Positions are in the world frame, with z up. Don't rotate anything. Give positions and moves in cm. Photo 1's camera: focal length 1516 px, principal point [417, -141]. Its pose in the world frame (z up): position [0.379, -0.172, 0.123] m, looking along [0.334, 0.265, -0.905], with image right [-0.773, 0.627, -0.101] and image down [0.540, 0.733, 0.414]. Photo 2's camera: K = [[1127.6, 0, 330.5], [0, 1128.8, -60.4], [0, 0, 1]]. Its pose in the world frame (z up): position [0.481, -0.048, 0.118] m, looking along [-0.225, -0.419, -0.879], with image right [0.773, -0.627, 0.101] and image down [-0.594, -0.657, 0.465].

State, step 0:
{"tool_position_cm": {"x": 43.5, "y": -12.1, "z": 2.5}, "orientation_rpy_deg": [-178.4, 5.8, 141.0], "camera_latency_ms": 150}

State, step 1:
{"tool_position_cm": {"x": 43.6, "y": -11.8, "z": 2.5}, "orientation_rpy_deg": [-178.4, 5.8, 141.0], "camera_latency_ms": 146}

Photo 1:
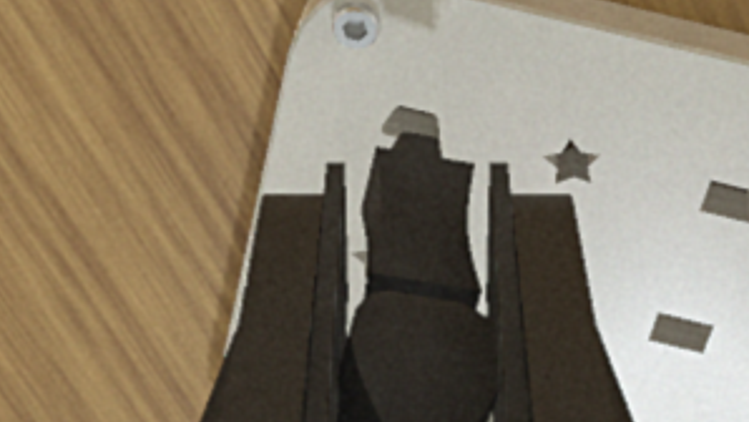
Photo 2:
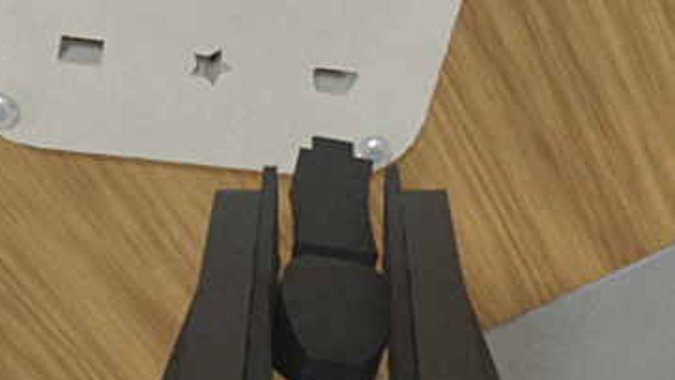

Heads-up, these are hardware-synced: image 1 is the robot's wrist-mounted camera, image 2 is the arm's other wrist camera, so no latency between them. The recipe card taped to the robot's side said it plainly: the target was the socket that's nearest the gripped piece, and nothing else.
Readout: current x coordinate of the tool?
43.6
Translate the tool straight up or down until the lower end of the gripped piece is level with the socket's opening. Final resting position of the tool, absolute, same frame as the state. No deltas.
{"x": 43.6, "y": -11.8, "z": 1.7}
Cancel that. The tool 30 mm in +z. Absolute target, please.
{"x": 43.6, "y": -11.8, "z": 5.5}
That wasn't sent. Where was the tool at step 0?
{"x": 43.5, "y": -12.1, "z": 2.5}
